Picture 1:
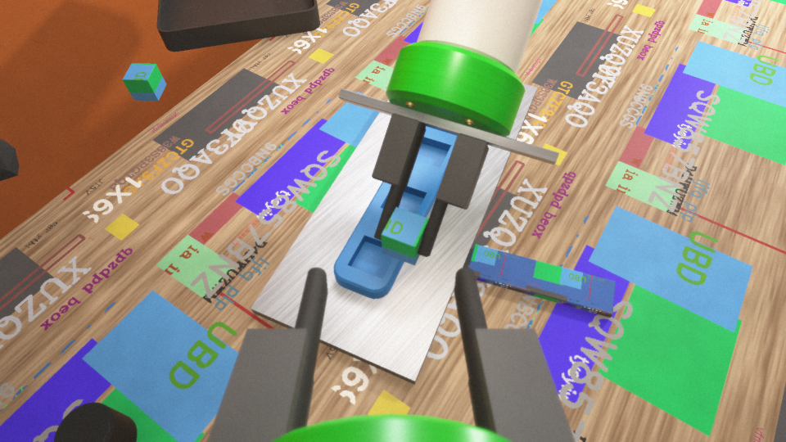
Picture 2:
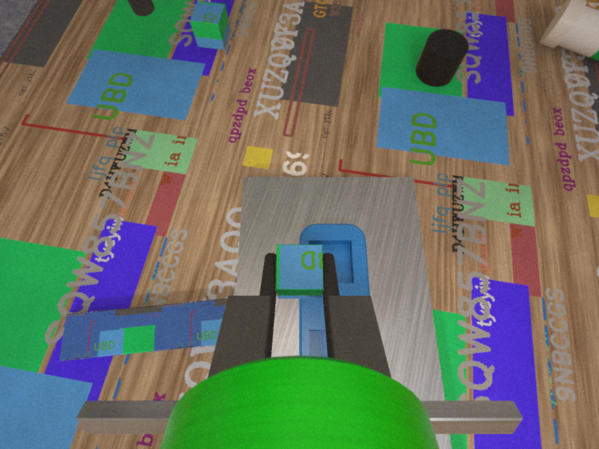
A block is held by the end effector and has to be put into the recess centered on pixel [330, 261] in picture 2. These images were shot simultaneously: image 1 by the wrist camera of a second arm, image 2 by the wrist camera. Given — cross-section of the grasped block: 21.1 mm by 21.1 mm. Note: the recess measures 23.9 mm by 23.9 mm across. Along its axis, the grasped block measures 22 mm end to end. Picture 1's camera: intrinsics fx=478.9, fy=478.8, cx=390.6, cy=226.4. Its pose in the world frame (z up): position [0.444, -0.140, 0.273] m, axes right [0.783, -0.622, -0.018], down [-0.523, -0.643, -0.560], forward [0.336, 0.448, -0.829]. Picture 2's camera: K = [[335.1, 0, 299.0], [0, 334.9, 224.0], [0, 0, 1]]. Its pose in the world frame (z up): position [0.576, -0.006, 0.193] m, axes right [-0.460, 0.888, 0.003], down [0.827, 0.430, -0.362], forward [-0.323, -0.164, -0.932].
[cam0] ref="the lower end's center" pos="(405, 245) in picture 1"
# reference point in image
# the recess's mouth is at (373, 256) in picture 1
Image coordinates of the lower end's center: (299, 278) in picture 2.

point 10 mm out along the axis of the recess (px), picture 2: (332, 256)
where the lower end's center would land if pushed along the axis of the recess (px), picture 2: (299, 281)

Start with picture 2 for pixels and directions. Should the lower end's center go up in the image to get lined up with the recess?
yes
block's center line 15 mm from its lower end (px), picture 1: (405, 232)
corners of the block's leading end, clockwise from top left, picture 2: (279, 258), (319, 258), (320, 298), (278, 298)
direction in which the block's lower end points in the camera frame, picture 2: [0.00, 0.39, 0.92]
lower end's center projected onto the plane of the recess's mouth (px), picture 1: (405, 251)
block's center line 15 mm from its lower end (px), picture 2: (299, 270)
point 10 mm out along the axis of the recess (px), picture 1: (372, 247)

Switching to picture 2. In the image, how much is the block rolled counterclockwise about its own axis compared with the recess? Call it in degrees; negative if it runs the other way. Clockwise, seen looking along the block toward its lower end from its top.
0
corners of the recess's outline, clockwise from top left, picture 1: (364, 235), (398, 247), (382, 278), (347, 265)
